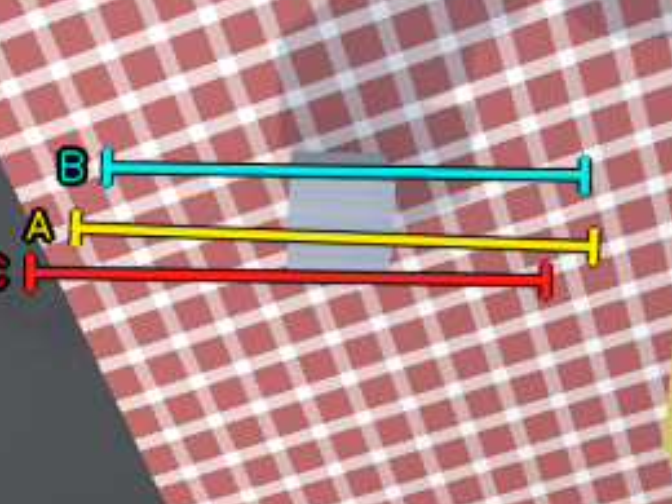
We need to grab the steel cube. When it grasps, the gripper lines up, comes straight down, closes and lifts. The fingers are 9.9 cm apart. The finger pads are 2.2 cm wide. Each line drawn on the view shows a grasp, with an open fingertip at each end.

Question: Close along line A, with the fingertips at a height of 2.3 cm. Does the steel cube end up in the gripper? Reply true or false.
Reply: false
